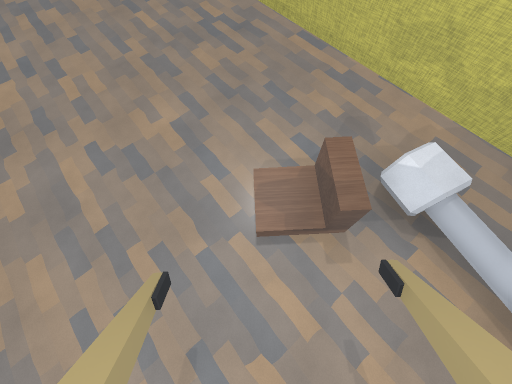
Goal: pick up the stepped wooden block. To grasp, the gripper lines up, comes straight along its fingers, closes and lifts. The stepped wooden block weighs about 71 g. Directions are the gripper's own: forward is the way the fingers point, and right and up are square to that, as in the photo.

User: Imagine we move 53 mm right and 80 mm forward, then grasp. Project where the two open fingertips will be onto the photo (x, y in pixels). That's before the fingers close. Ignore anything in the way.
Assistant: (271, 195) and (396, 188)

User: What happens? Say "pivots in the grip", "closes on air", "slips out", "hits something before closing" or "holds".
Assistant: holds
